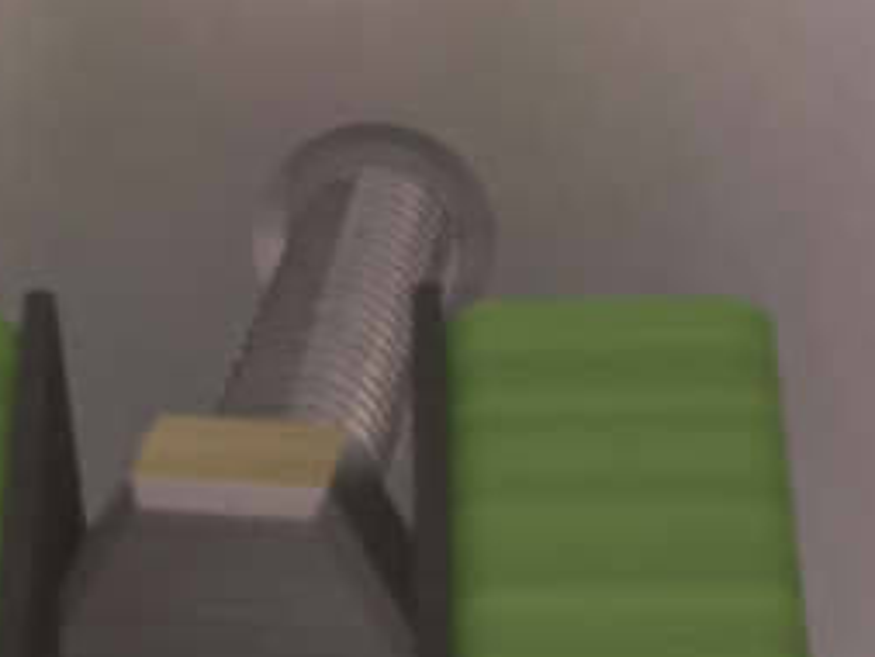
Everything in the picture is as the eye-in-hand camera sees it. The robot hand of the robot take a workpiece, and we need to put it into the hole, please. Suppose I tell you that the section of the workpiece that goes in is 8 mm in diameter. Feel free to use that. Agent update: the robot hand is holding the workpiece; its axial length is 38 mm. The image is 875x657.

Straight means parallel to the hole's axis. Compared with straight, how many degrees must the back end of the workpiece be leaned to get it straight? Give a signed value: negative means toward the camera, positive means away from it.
-2°

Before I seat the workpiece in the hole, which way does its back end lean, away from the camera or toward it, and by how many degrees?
Away from the camera, by 2 degrees.

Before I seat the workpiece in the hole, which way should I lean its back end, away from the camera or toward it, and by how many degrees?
Toward the camera, by 2 degrees.

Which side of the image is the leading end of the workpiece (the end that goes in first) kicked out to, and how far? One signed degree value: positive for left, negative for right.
-8°
